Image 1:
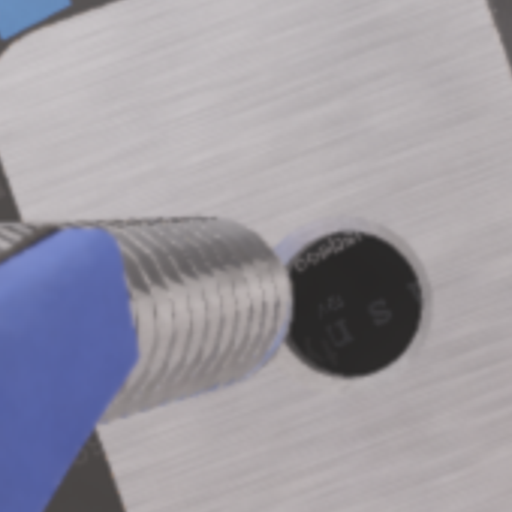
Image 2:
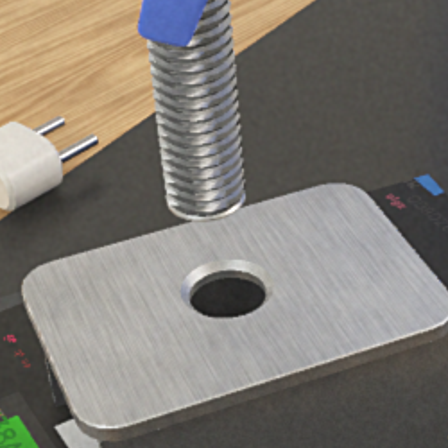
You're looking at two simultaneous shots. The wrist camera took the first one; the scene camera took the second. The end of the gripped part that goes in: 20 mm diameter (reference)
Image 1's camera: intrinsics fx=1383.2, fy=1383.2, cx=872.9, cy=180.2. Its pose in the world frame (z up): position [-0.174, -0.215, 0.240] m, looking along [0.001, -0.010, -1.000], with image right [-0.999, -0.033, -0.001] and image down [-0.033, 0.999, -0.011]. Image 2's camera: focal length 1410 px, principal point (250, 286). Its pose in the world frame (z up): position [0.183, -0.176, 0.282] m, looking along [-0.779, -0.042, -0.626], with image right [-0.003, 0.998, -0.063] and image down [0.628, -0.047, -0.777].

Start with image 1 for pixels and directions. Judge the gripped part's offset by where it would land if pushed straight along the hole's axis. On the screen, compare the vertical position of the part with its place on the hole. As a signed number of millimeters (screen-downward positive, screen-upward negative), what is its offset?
-3.4 mm

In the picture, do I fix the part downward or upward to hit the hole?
Fix it downward in the picture.

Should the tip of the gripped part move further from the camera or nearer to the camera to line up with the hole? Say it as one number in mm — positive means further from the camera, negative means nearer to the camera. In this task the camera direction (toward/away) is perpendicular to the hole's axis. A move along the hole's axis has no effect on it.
-2.7
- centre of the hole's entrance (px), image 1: (342, 305)
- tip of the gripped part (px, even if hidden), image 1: (209, 302)
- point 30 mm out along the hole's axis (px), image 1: (241, 326)
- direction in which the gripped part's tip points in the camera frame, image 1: [0.00, 0.01, 1.00]
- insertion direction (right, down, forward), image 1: [0.00, 0.01, 1.00]
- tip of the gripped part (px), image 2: (206, 199)
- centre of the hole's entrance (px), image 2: (227, 288)
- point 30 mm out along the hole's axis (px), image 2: (218, 193)
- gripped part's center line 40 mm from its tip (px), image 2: (191, 56)
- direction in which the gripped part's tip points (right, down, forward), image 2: [0.06, 0.78, 0.63]
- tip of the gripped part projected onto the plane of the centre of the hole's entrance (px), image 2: (216, 296)
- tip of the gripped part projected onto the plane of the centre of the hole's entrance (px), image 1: (318, 284)

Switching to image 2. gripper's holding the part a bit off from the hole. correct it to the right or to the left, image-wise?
to the right

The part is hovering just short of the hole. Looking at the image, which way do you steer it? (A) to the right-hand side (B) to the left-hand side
A
